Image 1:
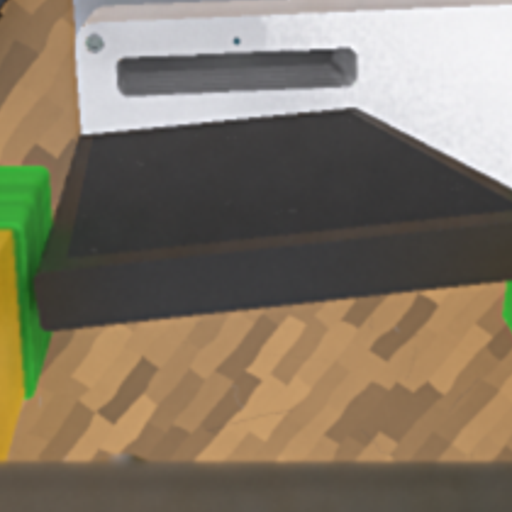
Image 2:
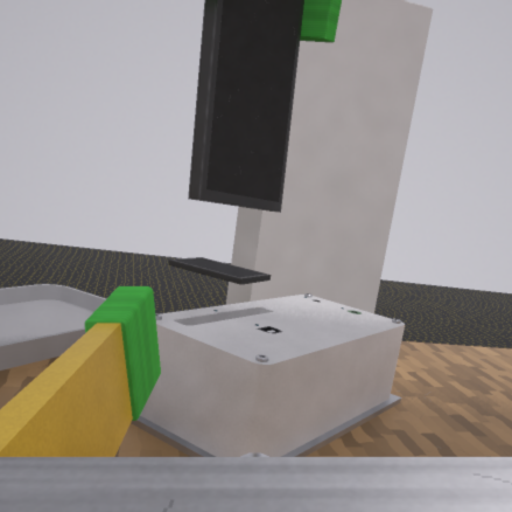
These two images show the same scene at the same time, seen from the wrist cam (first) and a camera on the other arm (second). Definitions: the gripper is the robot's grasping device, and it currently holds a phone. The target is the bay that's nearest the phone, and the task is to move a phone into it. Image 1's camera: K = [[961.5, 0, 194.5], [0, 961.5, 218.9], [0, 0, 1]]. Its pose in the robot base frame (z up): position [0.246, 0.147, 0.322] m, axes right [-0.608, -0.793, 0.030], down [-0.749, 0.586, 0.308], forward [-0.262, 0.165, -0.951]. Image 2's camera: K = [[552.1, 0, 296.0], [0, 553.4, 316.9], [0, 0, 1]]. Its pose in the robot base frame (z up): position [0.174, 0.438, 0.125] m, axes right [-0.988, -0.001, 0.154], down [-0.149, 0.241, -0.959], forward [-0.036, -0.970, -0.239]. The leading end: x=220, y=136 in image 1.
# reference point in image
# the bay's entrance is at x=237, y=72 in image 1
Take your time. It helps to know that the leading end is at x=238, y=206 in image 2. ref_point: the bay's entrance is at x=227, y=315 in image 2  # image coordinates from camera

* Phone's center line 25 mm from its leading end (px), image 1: x=232, y=155
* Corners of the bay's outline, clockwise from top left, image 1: x=115, y=57, x=357, y=47, x=357, y=86, x=118, y=97
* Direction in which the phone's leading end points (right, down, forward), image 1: [-0.07, -0.23, 0.97]
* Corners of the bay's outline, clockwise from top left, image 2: x=171, y=319, x=260, y=306, x=275, y=311, x=187, y=326
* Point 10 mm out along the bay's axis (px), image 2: x=230, y=296
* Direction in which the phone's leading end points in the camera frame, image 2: [-0.12, 0.98, 0.16]
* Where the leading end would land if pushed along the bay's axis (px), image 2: x=224, y=319
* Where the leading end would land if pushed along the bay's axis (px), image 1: x=209, y=91
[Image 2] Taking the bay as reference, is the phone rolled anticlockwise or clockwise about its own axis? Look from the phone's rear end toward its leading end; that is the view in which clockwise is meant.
Anticlockwise
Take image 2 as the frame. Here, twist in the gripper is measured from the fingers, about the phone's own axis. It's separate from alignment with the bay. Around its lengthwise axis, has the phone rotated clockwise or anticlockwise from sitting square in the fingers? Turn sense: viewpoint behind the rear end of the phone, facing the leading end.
Anticlockwise
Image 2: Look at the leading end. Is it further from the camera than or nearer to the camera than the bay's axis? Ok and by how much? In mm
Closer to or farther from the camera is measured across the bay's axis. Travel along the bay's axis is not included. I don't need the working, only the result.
Nearer, 9.4 mm
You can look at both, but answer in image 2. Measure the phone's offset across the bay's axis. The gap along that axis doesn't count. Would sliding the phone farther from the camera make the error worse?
No
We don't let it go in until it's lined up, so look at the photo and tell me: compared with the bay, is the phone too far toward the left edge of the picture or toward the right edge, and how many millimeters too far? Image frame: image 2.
Toward the left edge, 1.4 mm
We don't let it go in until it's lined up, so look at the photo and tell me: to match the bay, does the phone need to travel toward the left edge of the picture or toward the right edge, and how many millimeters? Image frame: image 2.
Toward the right edge, 1.4 mm
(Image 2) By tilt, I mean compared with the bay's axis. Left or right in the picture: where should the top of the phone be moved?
Right
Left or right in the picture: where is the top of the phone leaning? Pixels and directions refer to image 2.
Left
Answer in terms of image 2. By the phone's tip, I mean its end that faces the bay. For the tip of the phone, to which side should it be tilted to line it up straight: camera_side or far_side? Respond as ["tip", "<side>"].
["tip", "far_side"]
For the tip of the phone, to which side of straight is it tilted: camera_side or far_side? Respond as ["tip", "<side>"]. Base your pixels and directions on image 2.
["tip", "camera_side"]
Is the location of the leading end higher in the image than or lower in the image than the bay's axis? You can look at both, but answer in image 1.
Lower
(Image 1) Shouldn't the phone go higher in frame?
Yes
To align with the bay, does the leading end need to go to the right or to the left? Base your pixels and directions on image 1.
Right
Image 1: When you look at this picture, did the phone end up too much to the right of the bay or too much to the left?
left
